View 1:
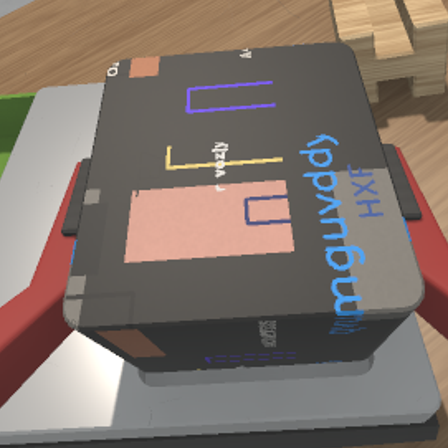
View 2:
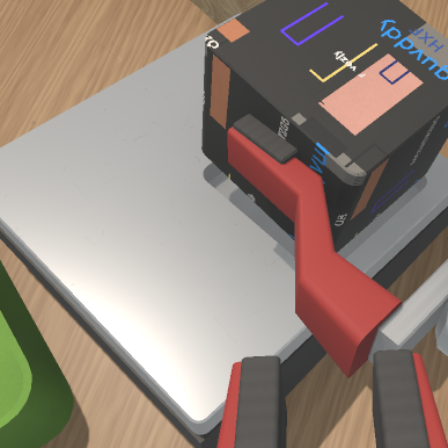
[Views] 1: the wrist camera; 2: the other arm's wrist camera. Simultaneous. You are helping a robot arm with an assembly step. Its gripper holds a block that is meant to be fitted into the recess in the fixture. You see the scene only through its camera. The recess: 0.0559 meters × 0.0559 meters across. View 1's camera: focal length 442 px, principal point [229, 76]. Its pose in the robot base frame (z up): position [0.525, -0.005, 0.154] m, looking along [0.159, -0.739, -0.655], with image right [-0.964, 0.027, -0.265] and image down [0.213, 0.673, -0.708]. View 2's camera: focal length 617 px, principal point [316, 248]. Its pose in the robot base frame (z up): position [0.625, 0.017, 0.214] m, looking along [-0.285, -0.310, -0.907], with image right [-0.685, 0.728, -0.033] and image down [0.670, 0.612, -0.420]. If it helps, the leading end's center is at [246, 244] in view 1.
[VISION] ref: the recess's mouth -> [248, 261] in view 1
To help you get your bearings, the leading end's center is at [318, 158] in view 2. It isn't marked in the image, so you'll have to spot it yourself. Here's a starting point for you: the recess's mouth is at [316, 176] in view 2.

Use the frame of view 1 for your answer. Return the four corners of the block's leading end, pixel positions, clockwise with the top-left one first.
[151, 160], [331, 146], [377, 360], [133, 374]
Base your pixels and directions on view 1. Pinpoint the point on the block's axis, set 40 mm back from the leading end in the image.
[235, 170]
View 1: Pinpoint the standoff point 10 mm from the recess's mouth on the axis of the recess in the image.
[246, 243]
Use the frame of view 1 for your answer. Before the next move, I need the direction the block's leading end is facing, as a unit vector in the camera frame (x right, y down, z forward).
[0.08, 0.65, 0.76]
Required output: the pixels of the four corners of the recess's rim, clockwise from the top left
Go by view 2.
[197, 173], [313, 92], [432, 180], [321, 280]
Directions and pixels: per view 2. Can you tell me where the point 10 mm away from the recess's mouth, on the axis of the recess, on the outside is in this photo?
[319, 157]
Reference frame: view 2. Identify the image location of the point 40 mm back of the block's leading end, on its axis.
[345, 71]
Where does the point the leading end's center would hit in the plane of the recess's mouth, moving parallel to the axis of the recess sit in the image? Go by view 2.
[315, 175]
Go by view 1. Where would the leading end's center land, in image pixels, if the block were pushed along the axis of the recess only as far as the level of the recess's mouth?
[248, 259]
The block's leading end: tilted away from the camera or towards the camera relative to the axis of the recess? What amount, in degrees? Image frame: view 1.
away, 7°
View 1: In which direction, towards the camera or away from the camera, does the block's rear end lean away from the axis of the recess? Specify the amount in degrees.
towards, 7°
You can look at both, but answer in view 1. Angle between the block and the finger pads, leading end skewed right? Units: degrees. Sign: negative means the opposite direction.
2
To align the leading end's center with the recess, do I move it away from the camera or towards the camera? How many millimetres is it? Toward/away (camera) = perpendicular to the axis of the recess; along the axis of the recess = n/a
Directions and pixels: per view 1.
towards, 0.6 mm
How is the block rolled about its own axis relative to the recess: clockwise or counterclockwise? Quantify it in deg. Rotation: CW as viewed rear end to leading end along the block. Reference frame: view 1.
0°
